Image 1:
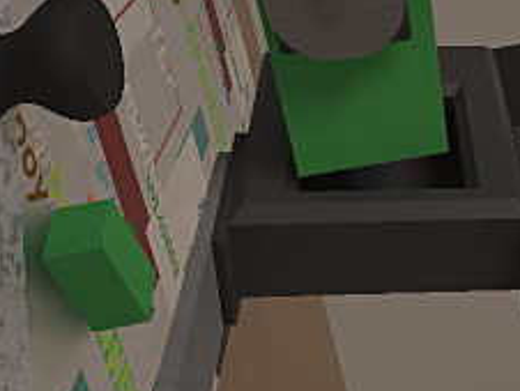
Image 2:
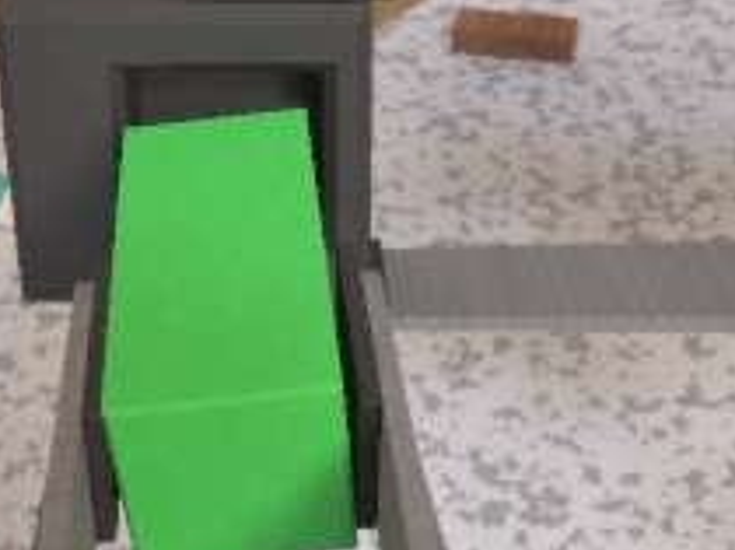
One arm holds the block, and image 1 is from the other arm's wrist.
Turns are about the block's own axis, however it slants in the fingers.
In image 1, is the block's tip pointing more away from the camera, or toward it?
Away
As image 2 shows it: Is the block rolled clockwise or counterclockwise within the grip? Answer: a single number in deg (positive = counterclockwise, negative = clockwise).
5
